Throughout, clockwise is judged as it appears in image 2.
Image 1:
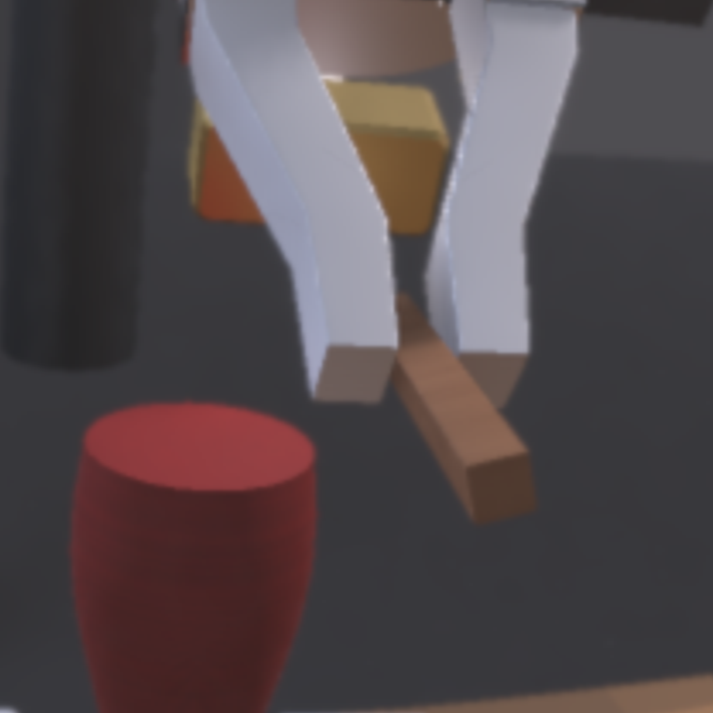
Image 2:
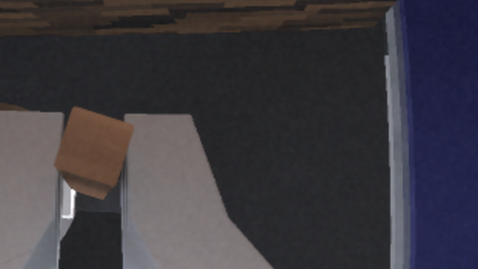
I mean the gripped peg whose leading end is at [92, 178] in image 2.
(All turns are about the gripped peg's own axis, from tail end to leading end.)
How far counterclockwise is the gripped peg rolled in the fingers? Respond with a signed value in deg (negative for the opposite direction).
-16.7
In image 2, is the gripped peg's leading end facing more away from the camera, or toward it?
away
